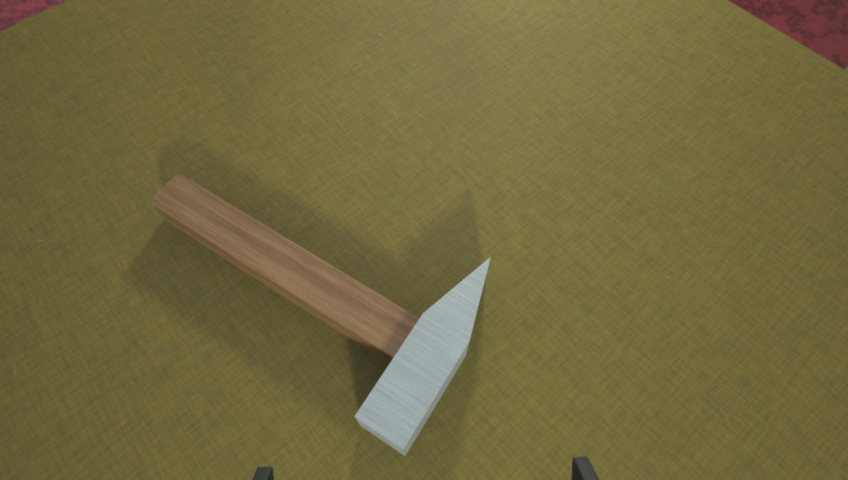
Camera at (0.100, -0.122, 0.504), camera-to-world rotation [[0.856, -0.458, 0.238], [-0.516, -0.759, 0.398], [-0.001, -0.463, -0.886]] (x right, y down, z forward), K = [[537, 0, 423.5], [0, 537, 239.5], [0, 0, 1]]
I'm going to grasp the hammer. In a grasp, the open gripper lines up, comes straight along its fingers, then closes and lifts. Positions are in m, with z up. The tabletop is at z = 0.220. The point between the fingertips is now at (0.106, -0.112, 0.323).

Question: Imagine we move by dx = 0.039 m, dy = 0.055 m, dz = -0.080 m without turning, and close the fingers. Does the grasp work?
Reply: No.

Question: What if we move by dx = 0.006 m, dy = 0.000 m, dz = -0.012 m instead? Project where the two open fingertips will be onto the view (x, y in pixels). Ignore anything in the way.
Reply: (300, 475) and (575, 466)

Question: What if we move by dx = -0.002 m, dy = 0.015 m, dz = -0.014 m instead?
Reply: (262, 447) and (528, 439)
